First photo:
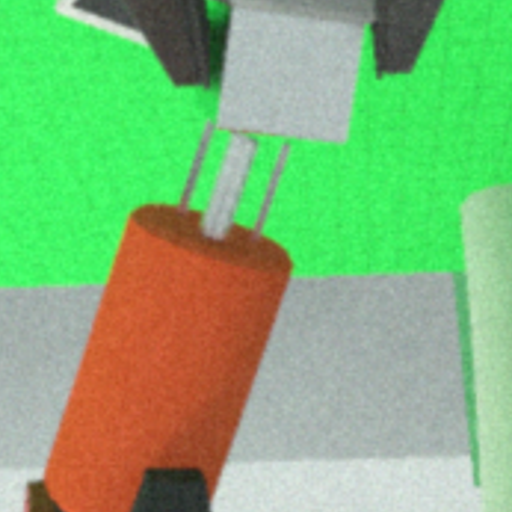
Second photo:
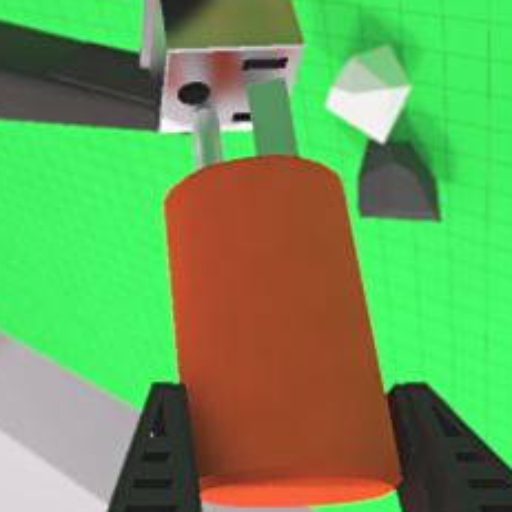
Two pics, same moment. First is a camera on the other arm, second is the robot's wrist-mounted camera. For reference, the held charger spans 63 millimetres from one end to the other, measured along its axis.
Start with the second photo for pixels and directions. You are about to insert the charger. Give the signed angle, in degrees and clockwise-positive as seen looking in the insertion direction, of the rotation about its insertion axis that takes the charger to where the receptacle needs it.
+16°

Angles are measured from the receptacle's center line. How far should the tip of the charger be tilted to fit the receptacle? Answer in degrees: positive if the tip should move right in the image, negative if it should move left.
-4°

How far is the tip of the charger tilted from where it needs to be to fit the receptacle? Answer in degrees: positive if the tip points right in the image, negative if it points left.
+4°

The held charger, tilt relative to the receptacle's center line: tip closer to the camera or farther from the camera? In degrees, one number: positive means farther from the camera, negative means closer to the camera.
-10

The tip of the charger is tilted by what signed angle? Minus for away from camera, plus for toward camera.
+10°

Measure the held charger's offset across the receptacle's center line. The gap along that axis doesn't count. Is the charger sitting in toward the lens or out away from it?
out

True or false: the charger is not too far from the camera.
False

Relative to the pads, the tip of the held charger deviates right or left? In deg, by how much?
0 degrees
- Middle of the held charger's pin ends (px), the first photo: (249, 131)
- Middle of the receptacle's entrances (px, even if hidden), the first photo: (266, 124)
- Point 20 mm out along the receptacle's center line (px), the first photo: (247, 246)
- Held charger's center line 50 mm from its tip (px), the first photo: (150, 422)
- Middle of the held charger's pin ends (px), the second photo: (238, 108)
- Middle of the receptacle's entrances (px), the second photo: (228, 92)
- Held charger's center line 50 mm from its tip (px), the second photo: (279, 397)
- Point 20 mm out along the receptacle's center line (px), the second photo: (247, 182)
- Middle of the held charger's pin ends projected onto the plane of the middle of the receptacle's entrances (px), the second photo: (236, 101)
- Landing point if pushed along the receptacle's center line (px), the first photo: (250, 120)

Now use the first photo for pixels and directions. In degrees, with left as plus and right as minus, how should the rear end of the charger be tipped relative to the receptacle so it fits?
-10°

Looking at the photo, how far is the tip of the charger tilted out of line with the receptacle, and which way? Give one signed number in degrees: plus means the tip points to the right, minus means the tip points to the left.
10°
